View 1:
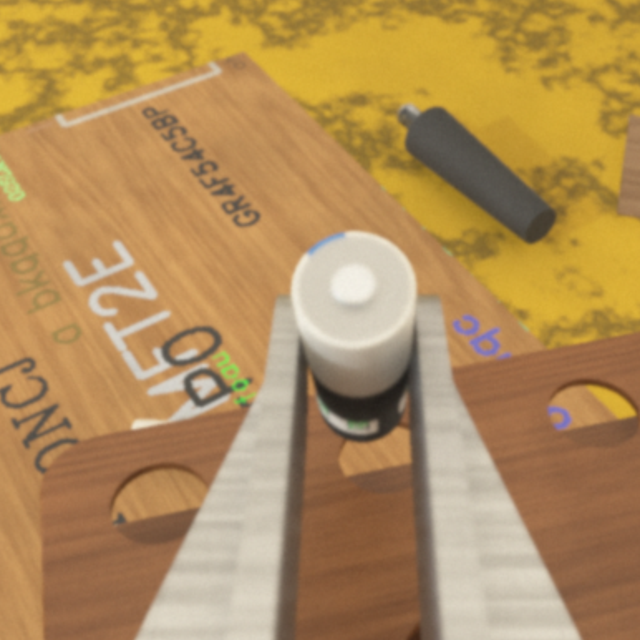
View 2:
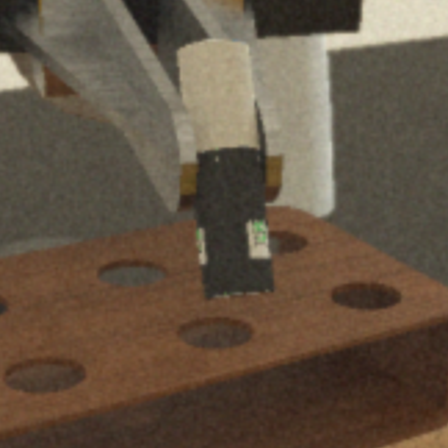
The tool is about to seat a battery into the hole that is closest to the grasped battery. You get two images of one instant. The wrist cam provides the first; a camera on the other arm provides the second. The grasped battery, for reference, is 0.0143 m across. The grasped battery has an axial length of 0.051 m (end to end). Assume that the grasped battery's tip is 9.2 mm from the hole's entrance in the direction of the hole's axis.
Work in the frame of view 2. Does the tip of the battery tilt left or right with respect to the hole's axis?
right
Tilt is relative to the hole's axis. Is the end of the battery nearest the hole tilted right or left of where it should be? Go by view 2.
right
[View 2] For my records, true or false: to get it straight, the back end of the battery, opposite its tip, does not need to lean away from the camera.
True
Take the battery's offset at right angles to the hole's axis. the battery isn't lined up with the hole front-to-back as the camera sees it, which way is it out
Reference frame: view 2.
forward, toward the camera
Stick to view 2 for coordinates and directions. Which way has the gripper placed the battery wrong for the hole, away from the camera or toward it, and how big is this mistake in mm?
Toward the camera, 2.8 mm.
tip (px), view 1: (362, 400)
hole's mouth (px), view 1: (386, 455)
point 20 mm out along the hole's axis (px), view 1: (388, 373)
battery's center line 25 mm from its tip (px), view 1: (359, 353)
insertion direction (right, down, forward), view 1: [0.00, 0.72, 0.70]
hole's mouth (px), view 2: (216, 332)
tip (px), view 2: (239, 296)
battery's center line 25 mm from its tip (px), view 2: (226, 171)
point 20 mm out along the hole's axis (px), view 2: (215, 240)
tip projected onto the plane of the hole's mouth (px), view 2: (239, 338)
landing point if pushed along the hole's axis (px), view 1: (362, 436)
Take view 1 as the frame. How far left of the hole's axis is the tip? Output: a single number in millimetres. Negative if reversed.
4.0
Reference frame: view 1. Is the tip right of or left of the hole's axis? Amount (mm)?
4.0 mm left
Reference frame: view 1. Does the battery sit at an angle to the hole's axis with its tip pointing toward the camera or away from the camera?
away
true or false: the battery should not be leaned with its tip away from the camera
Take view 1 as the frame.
true
